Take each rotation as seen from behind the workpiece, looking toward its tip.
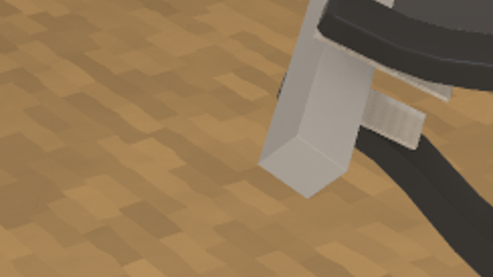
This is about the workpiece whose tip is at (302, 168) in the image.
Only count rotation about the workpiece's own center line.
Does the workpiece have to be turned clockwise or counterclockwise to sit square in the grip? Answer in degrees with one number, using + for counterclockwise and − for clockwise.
-16.4

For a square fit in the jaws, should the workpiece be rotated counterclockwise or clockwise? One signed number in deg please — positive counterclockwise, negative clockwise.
-16.4
